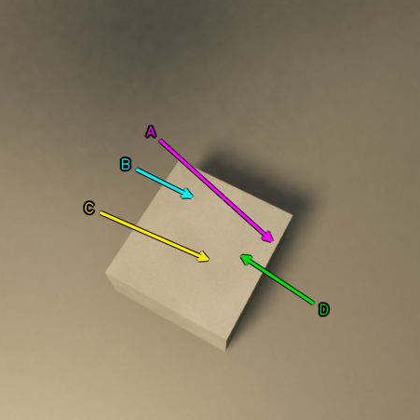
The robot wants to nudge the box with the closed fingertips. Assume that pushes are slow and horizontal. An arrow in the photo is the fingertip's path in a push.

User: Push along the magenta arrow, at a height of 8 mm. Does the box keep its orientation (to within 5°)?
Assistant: No
